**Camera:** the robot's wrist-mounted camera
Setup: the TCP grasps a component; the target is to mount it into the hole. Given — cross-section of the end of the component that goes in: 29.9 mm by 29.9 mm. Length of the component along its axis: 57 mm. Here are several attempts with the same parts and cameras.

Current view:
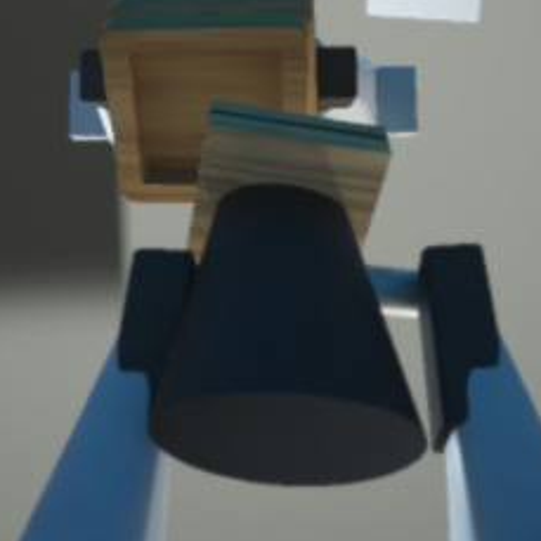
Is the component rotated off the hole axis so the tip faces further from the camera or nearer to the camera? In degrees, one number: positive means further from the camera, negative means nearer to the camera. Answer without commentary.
0
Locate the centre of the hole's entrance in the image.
[207, 122]
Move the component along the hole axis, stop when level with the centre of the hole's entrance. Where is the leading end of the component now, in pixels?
[284, 134]

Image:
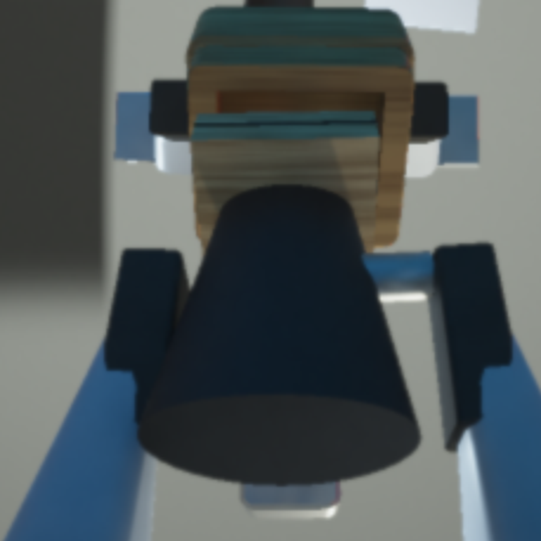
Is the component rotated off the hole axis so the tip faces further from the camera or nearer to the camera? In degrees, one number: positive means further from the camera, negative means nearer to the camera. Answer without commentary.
0
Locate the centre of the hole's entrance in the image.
[299, 164]
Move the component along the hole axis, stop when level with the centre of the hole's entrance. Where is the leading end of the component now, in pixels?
[288, 164]

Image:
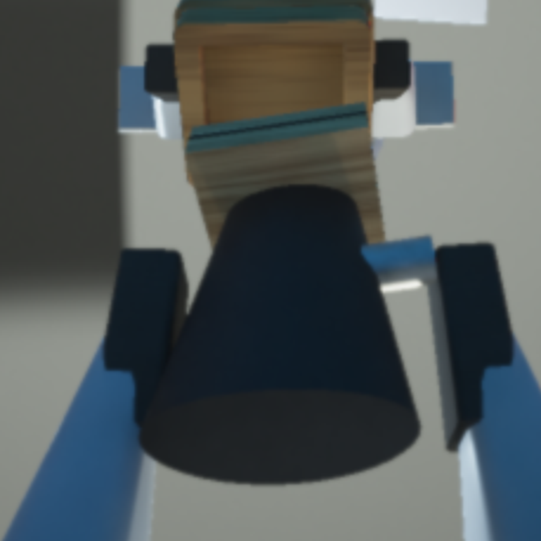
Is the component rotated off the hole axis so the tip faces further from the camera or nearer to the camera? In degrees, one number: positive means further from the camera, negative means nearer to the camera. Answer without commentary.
1
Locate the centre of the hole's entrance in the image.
[274, 111]
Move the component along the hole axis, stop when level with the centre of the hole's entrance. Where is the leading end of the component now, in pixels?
[295, 114]

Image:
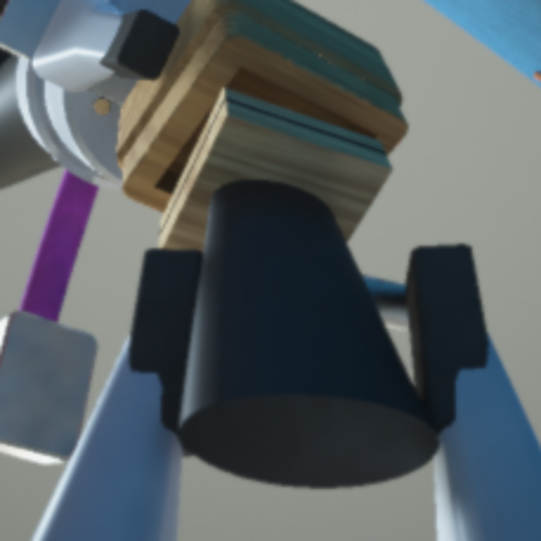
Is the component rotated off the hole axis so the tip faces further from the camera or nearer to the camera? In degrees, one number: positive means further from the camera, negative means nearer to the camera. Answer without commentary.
5
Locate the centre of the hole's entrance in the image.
[265, 162]
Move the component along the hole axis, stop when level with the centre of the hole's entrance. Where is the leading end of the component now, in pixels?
[265, 162]

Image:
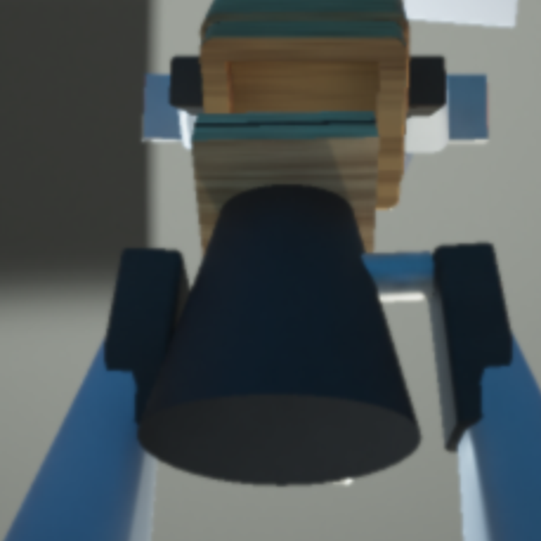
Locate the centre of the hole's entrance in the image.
[303, 129]
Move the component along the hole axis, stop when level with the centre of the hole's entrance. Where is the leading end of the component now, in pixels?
[293, 128]

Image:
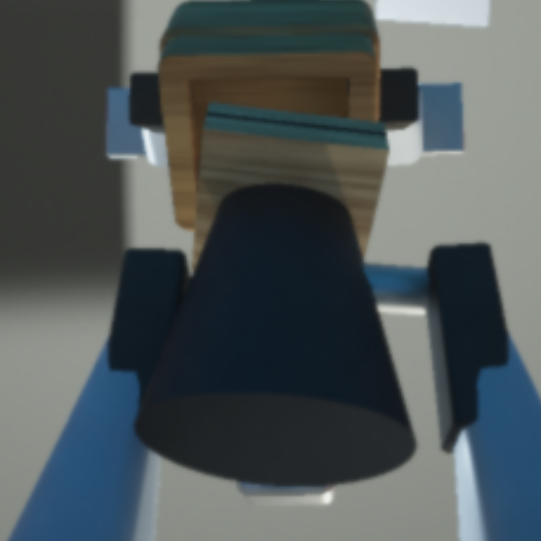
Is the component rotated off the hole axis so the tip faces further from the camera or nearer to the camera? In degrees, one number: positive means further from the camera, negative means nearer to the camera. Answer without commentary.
0
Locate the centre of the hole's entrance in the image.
[269, 149]
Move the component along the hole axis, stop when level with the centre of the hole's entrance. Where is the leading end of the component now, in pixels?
[287, 150]
